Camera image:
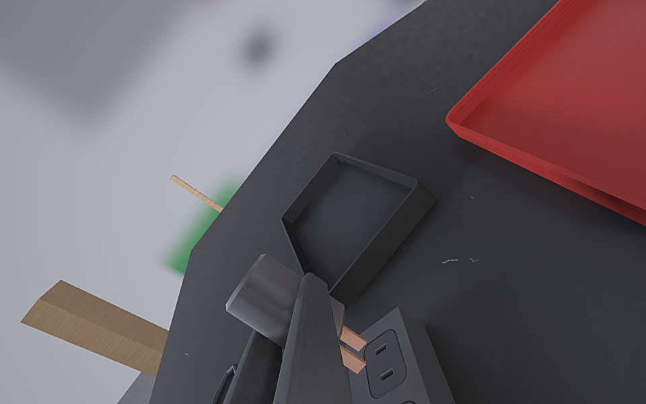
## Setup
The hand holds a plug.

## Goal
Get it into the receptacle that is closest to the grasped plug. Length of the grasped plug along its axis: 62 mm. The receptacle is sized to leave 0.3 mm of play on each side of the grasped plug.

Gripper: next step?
Swing the plug's tail end 3° down in the image and 19° towards the camera, pivoting on its tip. Roll it 3° clockwise, as seen from its tail end. Shift the plug 2.6 mm up in the image and 2.7 mm away from the camera. Then push it straight in.
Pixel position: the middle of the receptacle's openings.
(383, 361)
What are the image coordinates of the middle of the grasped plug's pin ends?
(362, 356)
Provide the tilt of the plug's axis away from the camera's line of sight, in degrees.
68
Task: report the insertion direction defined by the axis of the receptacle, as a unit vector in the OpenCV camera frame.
[0.74, 0.58, 0.35]
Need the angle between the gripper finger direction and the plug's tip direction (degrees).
103
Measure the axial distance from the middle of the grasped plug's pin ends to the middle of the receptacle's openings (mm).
14.2
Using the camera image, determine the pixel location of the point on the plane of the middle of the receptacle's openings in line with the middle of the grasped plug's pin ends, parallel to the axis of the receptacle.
(384, 369)
